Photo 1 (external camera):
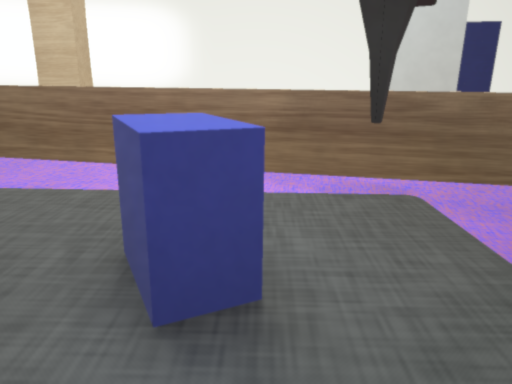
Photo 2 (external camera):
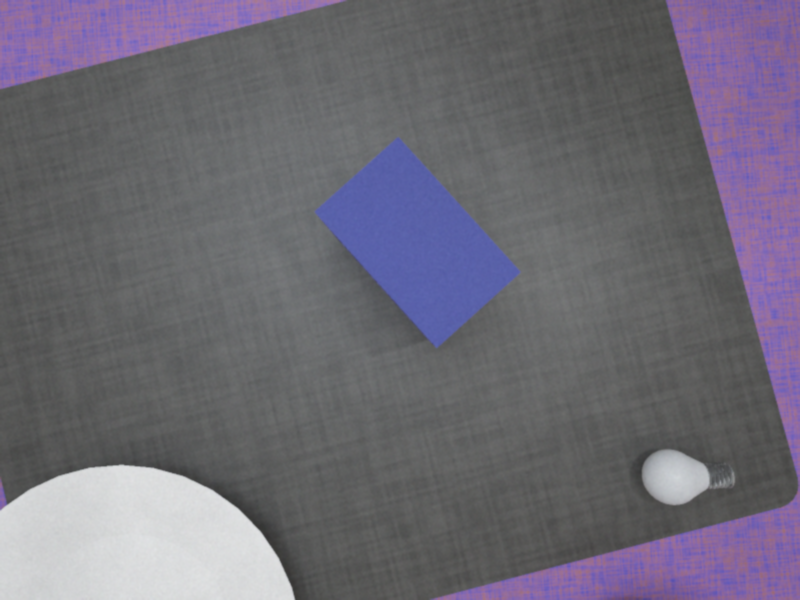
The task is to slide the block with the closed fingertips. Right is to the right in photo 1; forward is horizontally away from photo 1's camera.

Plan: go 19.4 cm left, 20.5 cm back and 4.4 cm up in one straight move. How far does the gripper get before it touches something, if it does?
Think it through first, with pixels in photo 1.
Path of the gripper's tip: (376, 123) to (40, 54)
Height above the table: 8.1 cm to 12.5 cm
Nothing is in the way.
Answer: All the way
